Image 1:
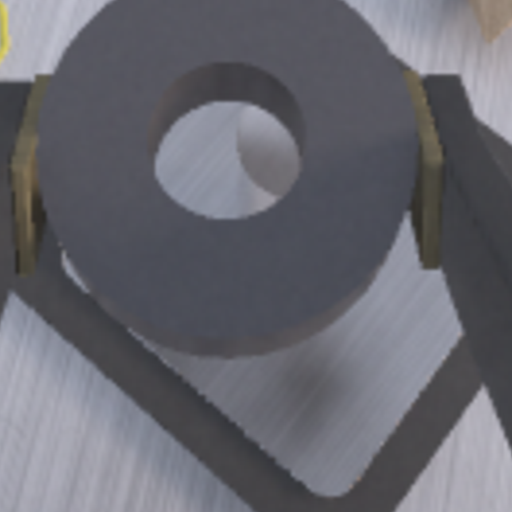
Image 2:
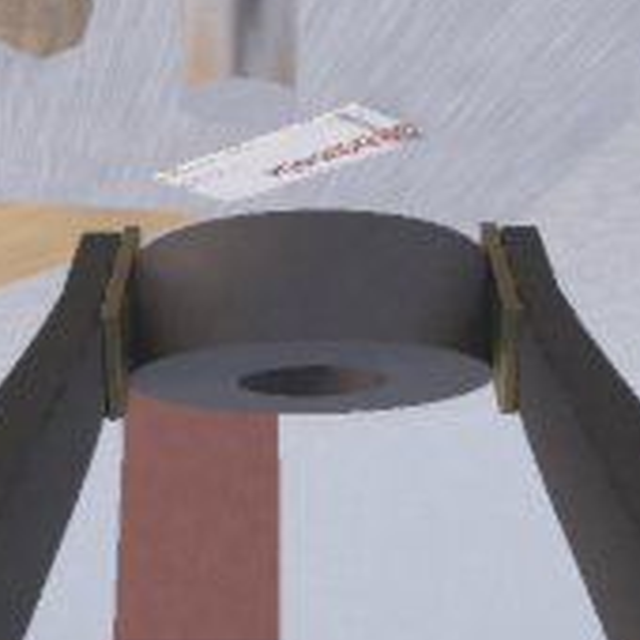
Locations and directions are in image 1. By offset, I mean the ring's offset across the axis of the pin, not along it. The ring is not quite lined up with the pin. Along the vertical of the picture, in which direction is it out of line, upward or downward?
Downward
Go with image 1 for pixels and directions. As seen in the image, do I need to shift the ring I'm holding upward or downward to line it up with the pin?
upward
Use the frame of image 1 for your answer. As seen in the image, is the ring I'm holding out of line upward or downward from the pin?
downward
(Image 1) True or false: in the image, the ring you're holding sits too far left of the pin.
True
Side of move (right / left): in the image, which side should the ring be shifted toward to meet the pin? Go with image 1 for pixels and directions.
Right
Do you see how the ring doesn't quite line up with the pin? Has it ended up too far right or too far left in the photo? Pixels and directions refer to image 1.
It's ended up too far left.
